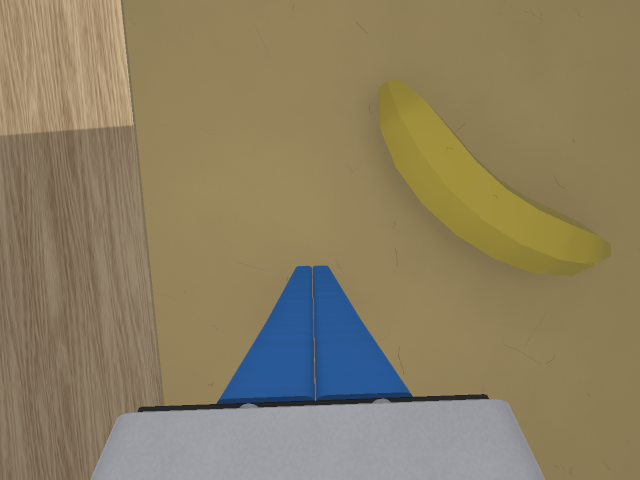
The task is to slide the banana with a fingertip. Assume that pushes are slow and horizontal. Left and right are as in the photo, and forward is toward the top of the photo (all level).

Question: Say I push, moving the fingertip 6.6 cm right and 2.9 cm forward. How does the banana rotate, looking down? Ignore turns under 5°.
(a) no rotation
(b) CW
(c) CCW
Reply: a

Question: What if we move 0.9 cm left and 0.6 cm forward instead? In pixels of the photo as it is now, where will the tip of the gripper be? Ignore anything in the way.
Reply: [290, 258]

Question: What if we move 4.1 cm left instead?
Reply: [215, 273]

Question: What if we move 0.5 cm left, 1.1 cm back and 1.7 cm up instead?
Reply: [300, 308]
